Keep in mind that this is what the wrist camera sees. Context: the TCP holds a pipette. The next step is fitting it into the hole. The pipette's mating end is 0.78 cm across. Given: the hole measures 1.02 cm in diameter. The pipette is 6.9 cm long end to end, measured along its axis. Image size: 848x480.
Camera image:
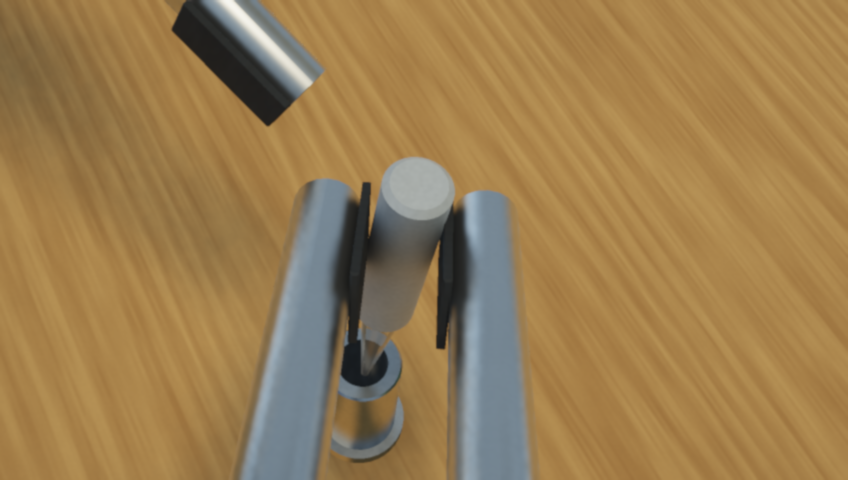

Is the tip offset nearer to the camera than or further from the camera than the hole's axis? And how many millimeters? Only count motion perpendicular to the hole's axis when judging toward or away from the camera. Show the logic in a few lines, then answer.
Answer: Tip at (364, 372), hole at (362, 362)
Gap along the axis ≈ 1.9 mm
Pushed straight in, it lands at (364, 375)
Its miss has a component of 12.9 px nearer to the camera
Scale that way ≈ 4.69 px/mm
Offset = 12.9 / 4.69 = 2.8 mm
Answer: 2.8 mm nearer
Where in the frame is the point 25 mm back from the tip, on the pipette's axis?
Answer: (380, 318)
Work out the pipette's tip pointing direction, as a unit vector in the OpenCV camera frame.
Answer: [-0.16, 0.49, 0.86]
